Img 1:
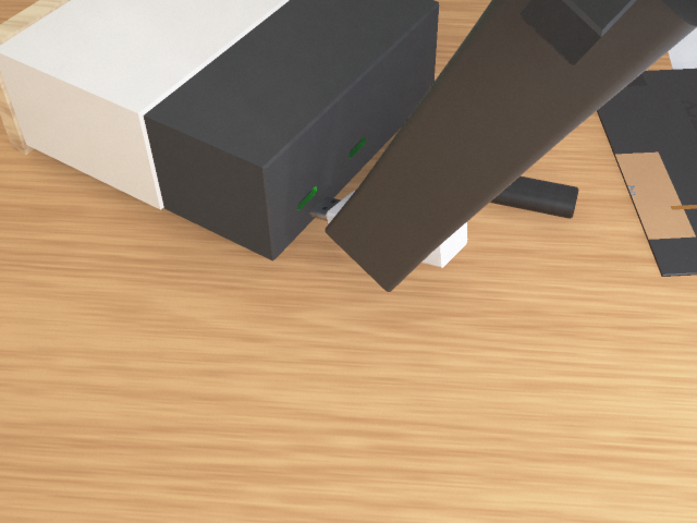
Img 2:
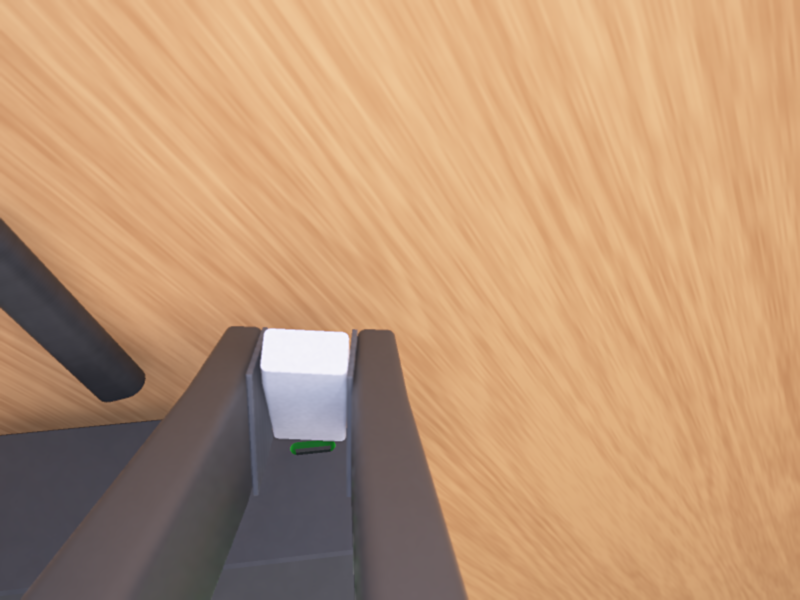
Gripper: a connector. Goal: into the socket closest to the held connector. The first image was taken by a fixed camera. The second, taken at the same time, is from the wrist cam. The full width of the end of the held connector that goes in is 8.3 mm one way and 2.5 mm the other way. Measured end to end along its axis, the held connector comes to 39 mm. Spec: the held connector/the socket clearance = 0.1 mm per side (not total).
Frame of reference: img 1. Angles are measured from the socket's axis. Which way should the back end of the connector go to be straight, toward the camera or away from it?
Away from the camera, by 9°.
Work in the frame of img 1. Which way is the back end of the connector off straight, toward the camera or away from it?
Toward the camera, by 9°.
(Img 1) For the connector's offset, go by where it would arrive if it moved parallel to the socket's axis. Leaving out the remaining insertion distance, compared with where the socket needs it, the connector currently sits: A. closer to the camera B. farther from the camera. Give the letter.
B
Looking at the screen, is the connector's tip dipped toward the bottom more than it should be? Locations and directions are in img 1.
Yes
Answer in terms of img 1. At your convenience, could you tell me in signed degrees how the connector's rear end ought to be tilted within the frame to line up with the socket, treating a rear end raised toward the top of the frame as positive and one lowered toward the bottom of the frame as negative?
-7°
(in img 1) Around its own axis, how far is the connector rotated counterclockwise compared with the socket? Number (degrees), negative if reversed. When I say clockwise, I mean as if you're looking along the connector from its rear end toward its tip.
-8
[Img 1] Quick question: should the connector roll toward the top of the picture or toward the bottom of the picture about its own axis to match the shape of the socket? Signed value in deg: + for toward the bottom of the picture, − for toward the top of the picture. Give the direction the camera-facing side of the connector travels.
8
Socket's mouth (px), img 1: (307, 198)
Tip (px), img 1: (319, 206)
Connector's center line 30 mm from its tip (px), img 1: (420, 234)
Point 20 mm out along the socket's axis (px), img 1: (374, 228)
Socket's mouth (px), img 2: (312, 447)
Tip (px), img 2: (311, 433)
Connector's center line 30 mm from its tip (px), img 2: (307, 374)
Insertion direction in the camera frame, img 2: [-0.04, 0.62, 0.78]
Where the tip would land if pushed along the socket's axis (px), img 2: (312, 442)
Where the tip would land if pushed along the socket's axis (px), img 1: (307, 201)
